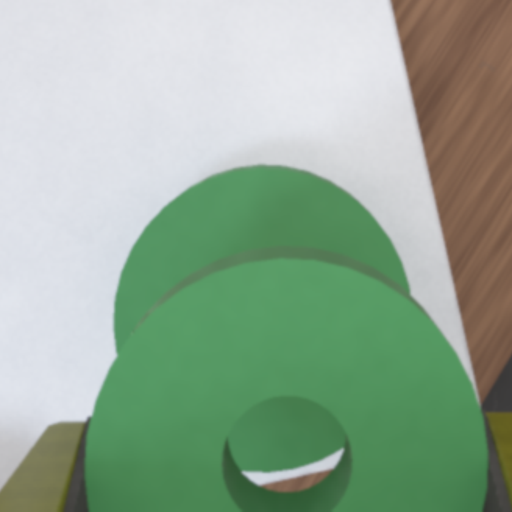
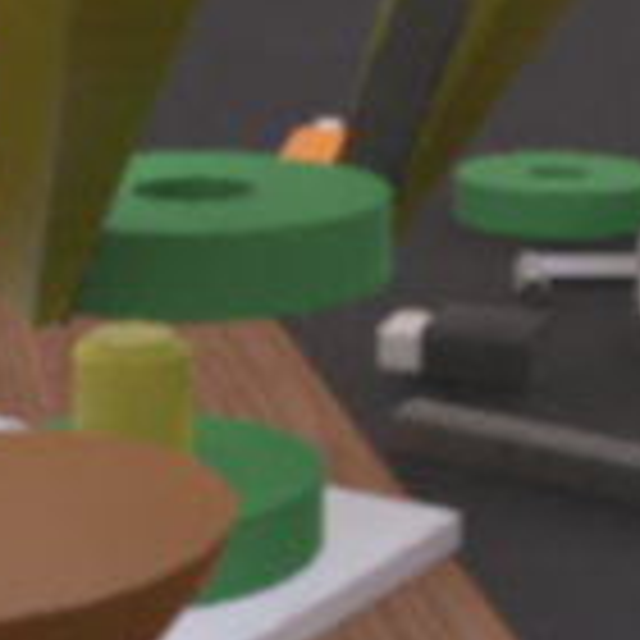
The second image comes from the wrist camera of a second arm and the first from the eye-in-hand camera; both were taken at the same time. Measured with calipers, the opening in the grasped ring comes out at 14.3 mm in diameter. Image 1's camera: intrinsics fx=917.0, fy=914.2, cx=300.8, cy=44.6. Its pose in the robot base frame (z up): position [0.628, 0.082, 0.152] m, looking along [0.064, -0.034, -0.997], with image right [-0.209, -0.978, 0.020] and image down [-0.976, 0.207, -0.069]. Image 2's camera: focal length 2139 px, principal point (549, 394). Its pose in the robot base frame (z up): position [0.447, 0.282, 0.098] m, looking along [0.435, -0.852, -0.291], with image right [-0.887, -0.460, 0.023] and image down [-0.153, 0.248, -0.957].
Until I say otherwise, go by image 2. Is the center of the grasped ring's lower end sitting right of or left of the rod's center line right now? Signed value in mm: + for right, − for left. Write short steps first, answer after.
Leading end at (196, 274), rod at (131, 333)
Gap along the axis ≈ 7.8 mm
Pushed straight on, it lands at (198, 340)
Its miss has a component of 66.9 px right
Scale that way ≈ 8.81 px/mm
Offset = 66.9 / 8.81 = 7.6 mm
Answer: 7.6
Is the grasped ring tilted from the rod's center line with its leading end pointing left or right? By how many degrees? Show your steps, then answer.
Leading end at (196, 274)
10 mm back along its center line: (194, 187)
If it were straight, that would be at (194, 187)
The difference has a component of 0.0 px left
At about 9.01 px/mm, that's 0.0 / 9.01 = 0.0 mm
Its tail end leans asin(0.0 / 10) = 0° that way
Answer: 0 degrees
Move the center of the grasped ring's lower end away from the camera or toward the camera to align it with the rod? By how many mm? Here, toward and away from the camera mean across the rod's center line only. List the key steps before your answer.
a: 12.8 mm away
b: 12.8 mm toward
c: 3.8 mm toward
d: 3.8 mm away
Image 2: leading end at (196, 274), rod at (131, 333)
Image 1: leading end at (286, 430), rod at (260, 347)
Let g be the gap along the axis, d the offset away from image 2's camera, and s the offset to the right in image 2
s ≈ 7.6 mm
In image 2 it looks 6.5 mm out along the axis: 0.96 g + 0.26 d = 6.5
In image 1 it looks 9.2 mm out along the axis: 0.25 g - 0.79 d + 0.56 s = 9.2
Solving: g = 7.8 mm, d = -3.8 mm
Answer: d
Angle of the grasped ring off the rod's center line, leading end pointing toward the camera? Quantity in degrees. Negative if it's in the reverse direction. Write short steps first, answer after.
If it were straight, the grasped ring would be seen about 76° from end-on
It's seen about 76° from end-on
Its tail end leans 76 - 76 = 0°
Answer: 0
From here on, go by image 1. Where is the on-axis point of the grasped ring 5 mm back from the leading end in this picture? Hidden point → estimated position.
(287, 446)
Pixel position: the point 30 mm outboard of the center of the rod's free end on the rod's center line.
(253, 428)
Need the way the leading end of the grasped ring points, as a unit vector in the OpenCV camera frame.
[-0.02, 0.07, 1.00]
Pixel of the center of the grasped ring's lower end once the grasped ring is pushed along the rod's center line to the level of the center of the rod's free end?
(286, 409)
